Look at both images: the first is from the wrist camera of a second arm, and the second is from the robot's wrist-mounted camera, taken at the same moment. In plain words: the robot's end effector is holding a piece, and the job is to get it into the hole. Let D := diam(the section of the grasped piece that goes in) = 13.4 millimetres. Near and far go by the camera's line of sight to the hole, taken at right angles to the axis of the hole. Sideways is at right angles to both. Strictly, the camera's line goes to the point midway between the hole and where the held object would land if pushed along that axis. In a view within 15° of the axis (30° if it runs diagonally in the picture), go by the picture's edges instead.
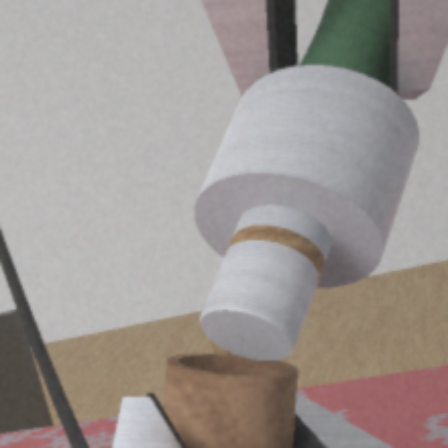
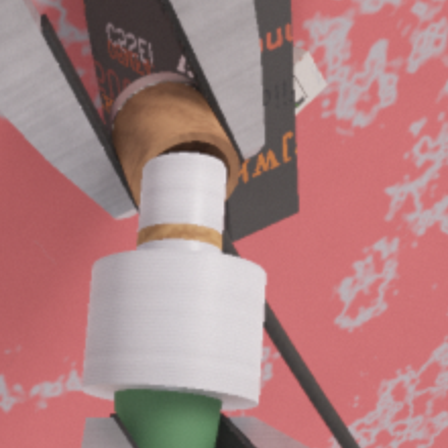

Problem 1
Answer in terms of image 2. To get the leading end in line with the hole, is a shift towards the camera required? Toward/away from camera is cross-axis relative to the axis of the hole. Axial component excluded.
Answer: no

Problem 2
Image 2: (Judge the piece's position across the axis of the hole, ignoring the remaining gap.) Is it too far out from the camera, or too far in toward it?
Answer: Too far in toward the camera, 6.1 mm.

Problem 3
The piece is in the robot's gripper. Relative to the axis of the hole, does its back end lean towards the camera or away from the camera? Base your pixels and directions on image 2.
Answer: away

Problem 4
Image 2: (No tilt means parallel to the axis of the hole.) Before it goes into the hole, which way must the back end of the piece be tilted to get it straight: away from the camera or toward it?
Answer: The back end must be tilted 31° toward the camera.

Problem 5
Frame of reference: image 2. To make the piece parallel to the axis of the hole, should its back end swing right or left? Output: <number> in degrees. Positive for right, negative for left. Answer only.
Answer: 26

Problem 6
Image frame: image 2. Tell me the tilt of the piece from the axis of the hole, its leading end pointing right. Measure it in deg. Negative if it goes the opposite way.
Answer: 26
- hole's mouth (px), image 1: (231, 364)
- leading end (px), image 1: (245, 336)
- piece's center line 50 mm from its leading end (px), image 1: (343, 80)
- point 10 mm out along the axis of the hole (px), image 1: (236, 297)
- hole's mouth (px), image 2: (185, 179)
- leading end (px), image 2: (184, 167)
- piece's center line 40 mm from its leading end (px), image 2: (167, 403)
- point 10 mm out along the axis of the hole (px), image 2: (200, 210)
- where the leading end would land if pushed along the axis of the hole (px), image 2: (176, 152)
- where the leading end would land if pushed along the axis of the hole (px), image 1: (242, 372)
